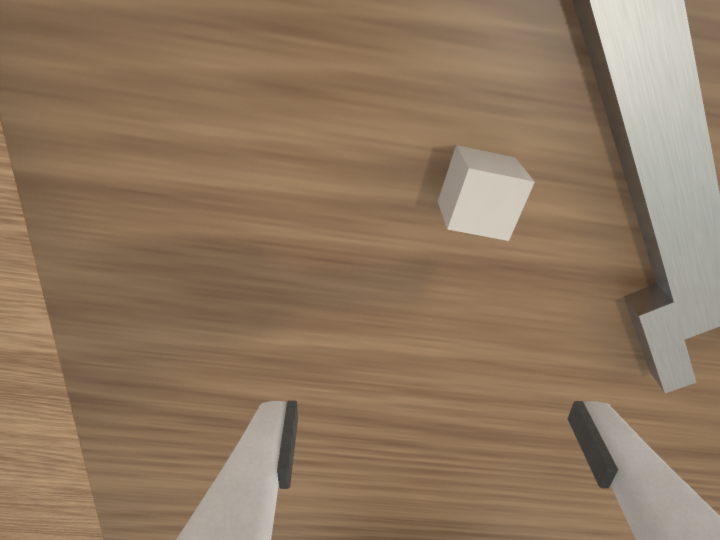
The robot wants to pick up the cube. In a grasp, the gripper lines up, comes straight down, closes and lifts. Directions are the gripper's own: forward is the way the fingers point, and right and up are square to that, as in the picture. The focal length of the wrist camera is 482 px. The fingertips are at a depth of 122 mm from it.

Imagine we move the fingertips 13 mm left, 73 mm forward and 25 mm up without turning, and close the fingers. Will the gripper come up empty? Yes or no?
Yes

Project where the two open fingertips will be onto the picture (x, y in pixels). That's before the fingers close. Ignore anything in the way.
(275, 194) and (472, 196)

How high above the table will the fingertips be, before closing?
10 mm
